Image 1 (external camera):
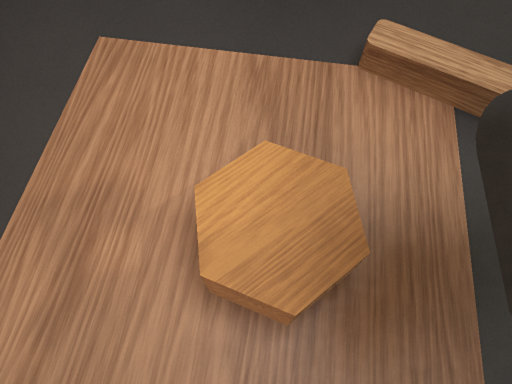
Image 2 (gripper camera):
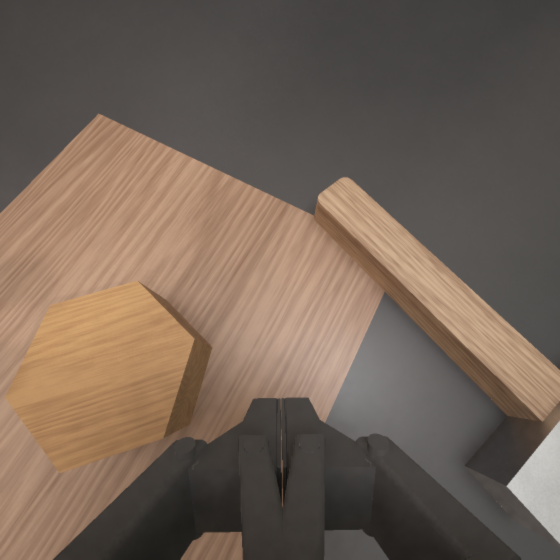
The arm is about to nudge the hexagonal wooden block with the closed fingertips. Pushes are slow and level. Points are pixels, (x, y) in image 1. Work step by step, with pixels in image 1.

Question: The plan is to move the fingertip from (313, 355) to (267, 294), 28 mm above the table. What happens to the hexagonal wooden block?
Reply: Center of mass: (276, 232)
Looking along the push, its line passes 24 mm left of the center of mass.
Pushing on the left turns it clockwise.
Answer: It slides, and turns clockwise by about 15° (seen from above).
